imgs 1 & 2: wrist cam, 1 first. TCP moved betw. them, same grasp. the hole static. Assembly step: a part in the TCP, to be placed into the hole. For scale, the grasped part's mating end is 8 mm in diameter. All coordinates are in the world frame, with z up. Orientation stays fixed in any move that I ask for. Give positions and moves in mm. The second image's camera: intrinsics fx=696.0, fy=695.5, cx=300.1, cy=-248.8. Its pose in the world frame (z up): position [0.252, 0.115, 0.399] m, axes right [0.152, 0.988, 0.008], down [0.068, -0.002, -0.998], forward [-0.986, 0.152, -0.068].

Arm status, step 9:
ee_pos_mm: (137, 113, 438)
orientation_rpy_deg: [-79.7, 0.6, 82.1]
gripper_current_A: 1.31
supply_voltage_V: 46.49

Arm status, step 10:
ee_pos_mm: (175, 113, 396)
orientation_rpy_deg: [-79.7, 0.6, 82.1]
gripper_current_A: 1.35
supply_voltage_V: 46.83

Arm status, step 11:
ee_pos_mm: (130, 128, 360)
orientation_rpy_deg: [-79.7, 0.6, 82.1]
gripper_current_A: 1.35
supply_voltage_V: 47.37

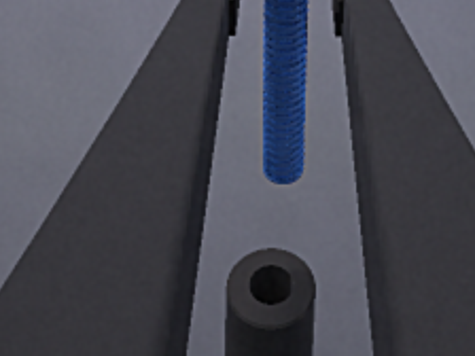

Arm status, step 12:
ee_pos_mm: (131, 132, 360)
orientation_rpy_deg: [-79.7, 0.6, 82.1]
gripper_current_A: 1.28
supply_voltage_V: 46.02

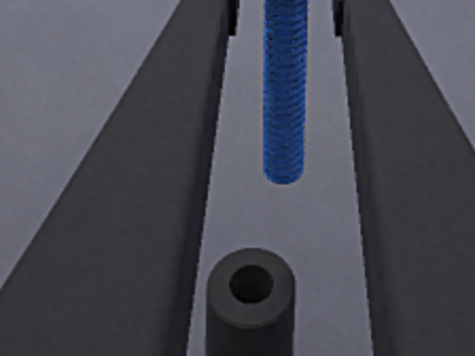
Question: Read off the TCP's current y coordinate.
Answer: 132

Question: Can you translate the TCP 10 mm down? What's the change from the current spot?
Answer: (0, 0, -10)
